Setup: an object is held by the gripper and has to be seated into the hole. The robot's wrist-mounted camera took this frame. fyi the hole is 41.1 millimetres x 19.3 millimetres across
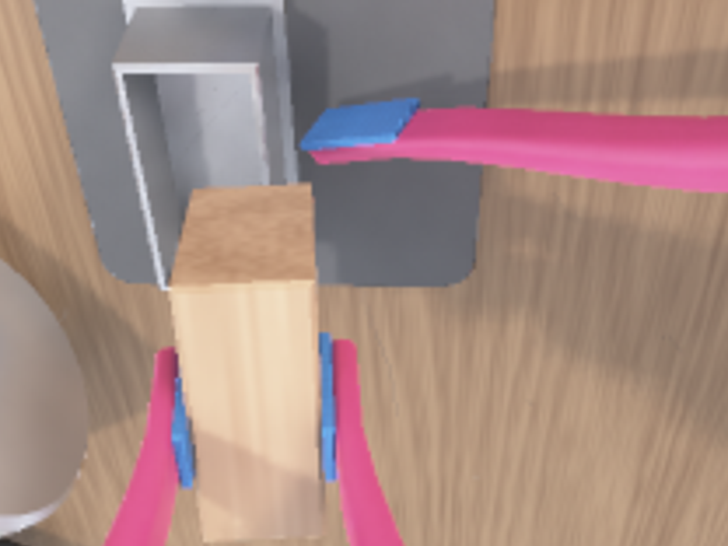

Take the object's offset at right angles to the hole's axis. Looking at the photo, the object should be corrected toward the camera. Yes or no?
Yes
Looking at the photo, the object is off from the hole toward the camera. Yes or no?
No
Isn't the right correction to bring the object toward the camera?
Yes
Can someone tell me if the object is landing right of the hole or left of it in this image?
It's landing right of it.
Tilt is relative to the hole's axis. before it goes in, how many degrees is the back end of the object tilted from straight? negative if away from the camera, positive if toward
+15°
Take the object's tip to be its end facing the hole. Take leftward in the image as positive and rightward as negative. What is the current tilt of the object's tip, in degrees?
2°
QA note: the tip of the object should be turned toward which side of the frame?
Right
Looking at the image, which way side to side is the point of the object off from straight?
Left
